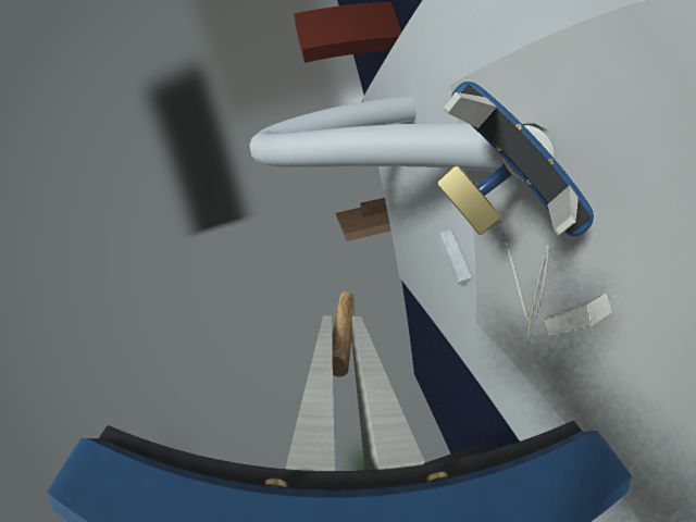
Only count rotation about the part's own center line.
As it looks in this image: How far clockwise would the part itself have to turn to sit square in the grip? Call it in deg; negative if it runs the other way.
15
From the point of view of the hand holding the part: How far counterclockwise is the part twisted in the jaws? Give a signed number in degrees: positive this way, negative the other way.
15
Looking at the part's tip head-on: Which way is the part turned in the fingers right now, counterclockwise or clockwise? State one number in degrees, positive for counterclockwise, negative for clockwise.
-15
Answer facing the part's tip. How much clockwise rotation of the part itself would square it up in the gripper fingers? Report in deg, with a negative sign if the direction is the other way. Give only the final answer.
-15
